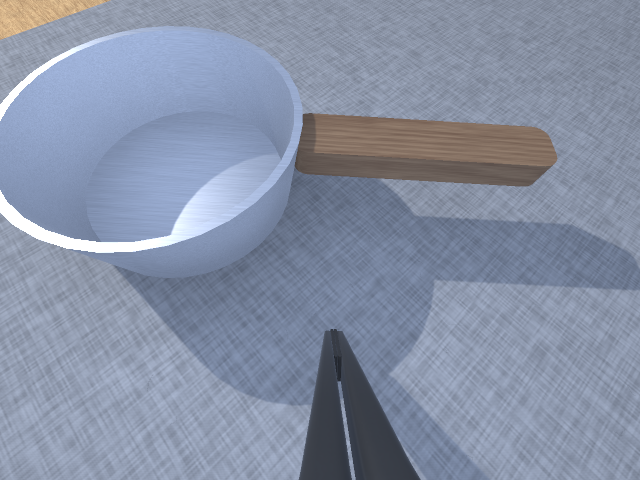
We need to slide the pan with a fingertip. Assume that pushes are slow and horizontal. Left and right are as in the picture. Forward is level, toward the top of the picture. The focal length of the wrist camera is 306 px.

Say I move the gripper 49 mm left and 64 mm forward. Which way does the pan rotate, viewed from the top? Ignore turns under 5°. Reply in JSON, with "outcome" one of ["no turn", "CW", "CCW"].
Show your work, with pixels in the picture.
The push goes from (333, 340) to (227, 199).
In the picture, it goes mostly up.
The center of mass is at (196, 163). Projected to the push's height, it's at (199, 169).
The push's line passes through the center of mass.
Pushing up, through the center of mass, slides it with almost no turn.
Answer: {"outcome": "no turn"}
